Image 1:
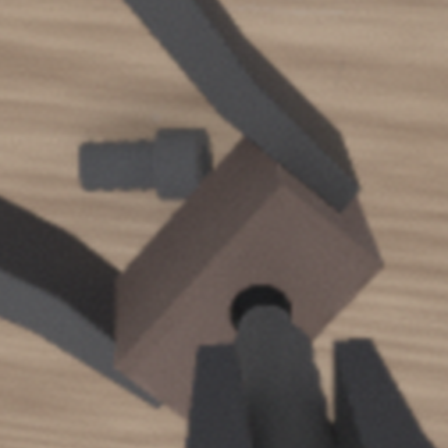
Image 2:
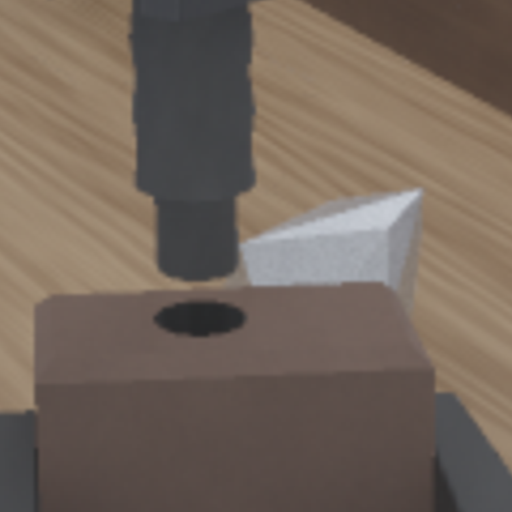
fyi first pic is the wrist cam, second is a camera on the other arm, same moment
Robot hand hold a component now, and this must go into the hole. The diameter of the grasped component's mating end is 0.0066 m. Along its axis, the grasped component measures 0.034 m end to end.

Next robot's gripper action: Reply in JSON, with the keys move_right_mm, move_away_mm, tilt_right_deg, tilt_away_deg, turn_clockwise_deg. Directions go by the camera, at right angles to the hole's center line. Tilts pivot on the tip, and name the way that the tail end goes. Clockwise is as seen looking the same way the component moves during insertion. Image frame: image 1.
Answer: {"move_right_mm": -0.2, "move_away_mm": -0.1, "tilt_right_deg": 0, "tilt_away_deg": 0, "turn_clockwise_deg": 0}
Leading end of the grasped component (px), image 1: [265, 329]
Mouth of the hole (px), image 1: [260, 312]
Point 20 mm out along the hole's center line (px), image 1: [276, 396]
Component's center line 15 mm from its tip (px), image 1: [278, 392]
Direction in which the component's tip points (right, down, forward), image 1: [0.01, -0.27, 0.96]
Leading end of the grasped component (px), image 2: [197, 267]
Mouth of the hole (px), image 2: [200, 318]
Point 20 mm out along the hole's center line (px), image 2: [194, 78]
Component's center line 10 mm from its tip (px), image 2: [194, 148]
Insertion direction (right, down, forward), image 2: [0.04, 0.97, 0.24]
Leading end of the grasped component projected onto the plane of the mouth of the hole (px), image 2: [199, 317]
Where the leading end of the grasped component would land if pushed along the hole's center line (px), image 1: [262, 313]
